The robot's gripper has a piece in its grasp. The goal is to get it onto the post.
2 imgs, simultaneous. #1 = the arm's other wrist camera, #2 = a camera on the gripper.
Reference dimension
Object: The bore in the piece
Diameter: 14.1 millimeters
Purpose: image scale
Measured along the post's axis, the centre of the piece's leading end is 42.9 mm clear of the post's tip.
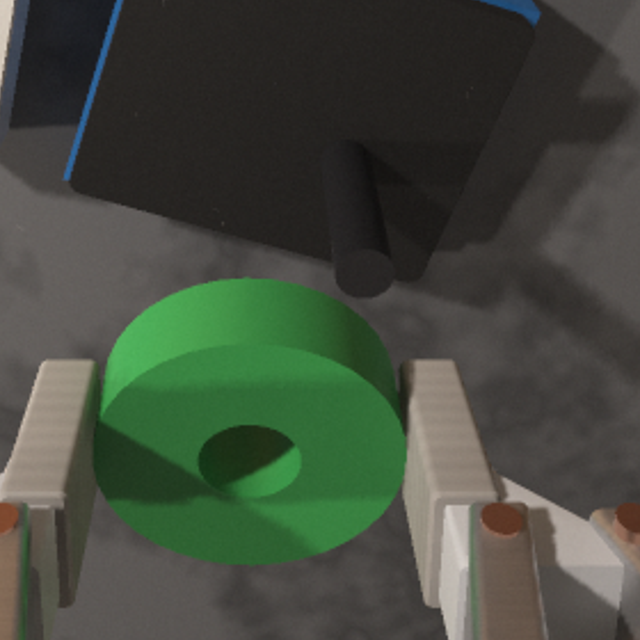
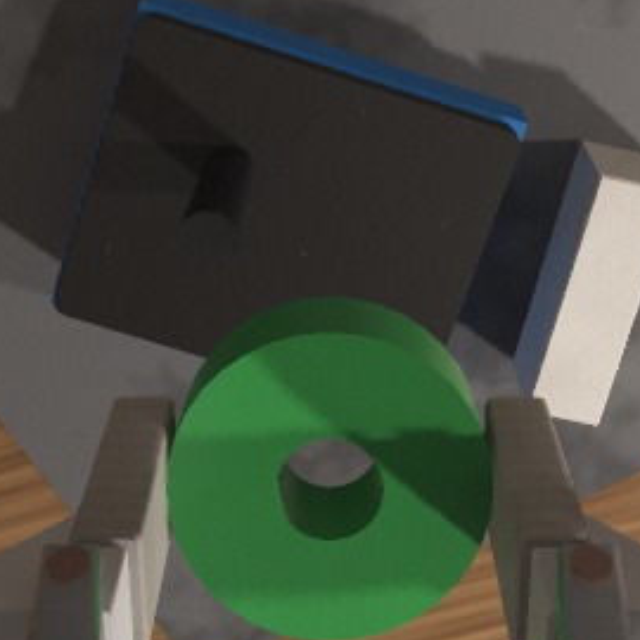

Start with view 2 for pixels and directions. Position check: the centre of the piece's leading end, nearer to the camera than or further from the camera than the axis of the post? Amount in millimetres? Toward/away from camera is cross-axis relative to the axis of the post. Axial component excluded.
Further, 9.1 mm
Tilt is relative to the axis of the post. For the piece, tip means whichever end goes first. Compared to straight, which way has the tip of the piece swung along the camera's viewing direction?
Away from the camera
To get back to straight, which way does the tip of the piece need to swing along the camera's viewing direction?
Toward the camera
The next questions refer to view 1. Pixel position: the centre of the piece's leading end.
(249, 389)
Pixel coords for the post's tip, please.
(364, 274)
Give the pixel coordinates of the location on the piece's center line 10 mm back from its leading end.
(249, 447)
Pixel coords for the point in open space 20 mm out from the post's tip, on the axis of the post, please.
(377, 347)
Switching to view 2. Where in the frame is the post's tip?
(207, 241)
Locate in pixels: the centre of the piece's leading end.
(329, 440)
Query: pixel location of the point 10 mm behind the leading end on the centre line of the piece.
(329, 479)
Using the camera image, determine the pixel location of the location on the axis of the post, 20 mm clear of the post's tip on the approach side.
(192, 288)
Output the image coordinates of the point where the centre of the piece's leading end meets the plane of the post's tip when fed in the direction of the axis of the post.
(329, 305)
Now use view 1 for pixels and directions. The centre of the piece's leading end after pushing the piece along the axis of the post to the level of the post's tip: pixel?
(249, 219)
